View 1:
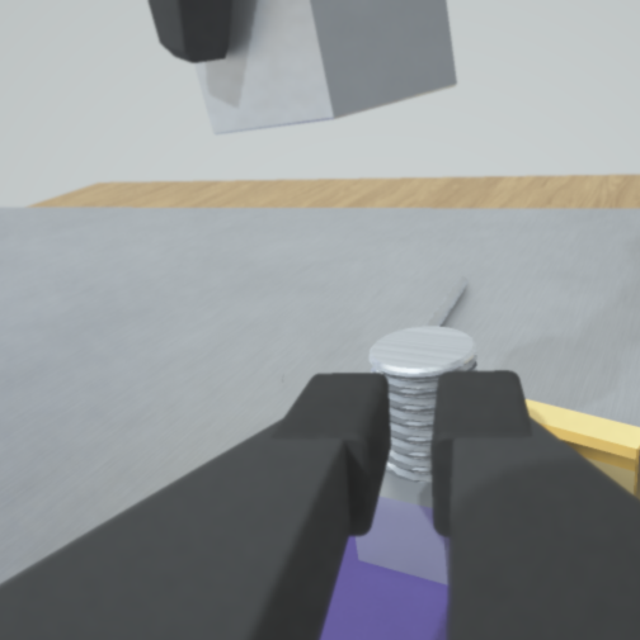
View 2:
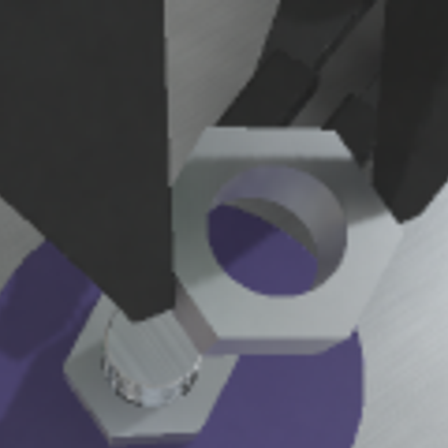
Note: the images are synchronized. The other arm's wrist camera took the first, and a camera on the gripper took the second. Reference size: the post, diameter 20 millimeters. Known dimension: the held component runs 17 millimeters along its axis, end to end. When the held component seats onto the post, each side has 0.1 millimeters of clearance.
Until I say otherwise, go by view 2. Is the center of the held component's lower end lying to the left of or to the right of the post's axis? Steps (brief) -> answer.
Leading end at [254, 257], post at [155, 339]
Gap along the axis ≈ 43.2 mm
Pushed straight on, it lands at [225, 317]
Its miss has a component of 70.5 px to the right
Scale that way ≈ 5.25 px/mm
Offset = 70.5 / 5.25 = 13.4 mm
Answer: Right
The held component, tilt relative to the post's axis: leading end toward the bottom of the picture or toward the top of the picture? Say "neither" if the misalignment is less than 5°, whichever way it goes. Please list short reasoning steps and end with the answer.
Leading end at [254, 257]
10 mm back along its center line: [267, 241]
If it were straight, that would be at [262, 239]
The difference has a component of 2.6 px toward the bottom of the picture
At about 6.22 px/mm, that's 2.6 / 6.22 = 0.4 mm
Its upper end leans asin(0.4 / 10) = 2° that way, so its leading end points toward the top of the picture
Answer: neither
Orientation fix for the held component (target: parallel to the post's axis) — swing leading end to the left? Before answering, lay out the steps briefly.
Leading end at [254, 257]
10 mm back along its center line: [267, 241]
If it were straight, that would be at [262, 239]
The difference has a component of 4.9 px to the right
At about 6.84 px/mm, that's 4.9 / 6.84 = 0.7 mm
Its upper end leans asin(0.7 / 10) = 4° that way, so its leading end points to the left
Answer: No
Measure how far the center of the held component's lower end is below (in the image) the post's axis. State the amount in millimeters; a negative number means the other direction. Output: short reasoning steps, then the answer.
Leading end at [254, 257], post at [155, 339]
Gap along the axis ≈ 43.2 mm
Pushed straight on, it lands at [225, 317]
Its miss has a component of 23.0 px toward the top of the picture
Scale that way ≈ 4.92 px/mm
Offset = 23.0 / 4.92 = 4.7 mm
Answer: -4.7
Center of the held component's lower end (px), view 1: [335, 103]
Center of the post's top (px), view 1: [422, 346]
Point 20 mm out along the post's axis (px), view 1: [413, 237]
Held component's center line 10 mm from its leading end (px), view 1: [319, 25]
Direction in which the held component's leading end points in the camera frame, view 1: [0.18, 0.88, 0.44]
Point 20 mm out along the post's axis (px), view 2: [159, 316]
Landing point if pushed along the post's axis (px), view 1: [368, 377]
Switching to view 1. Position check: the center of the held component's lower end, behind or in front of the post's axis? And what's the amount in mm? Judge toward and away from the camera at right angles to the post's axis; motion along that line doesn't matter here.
10.4 mm in front
